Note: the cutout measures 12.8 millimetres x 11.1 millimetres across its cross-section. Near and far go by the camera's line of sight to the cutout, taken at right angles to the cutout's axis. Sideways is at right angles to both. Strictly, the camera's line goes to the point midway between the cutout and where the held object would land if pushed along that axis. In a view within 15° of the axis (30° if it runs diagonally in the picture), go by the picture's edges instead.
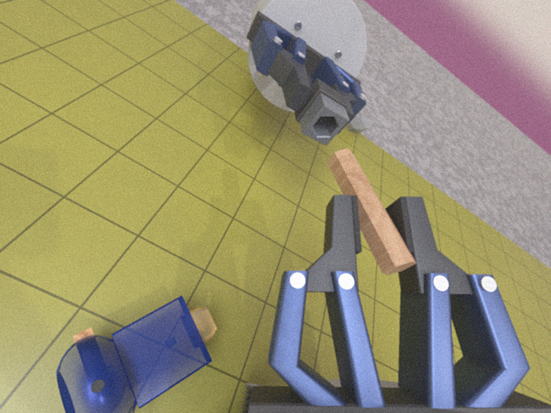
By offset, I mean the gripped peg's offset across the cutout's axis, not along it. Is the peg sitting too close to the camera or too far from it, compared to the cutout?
Too close
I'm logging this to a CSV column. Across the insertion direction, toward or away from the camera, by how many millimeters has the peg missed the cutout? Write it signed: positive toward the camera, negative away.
2.0
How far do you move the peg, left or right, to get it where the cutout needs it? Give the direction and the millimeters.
2.5 mm left
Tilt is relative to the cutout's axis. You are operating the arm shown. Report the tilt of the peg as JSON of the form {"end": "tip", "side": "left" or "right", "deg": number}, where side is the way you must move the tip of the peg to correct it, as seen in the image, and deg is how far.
{"end": "tip", "side": "right", "deg": 10}
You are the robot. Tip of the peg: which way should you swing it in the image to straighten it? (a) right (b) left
a
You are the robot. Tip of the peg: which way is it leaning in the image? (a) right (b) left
b
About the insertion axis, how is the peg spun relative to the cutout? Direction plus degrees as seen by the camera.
CCW 9°
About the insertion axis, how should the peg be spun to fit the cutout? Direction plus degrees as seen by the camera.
CW 9°
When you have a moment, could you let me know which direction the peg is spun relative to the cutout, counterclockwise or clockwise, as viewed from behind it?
Counterclockwise
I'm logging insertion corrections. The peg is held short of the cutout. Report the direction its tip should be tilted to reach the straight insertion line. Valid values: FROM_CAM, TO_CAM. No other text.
FROM_CAM
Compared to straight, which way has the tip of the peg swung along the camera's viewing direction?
Toward the camera
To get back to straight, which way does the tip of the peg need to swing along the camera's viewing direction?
Away from the camera
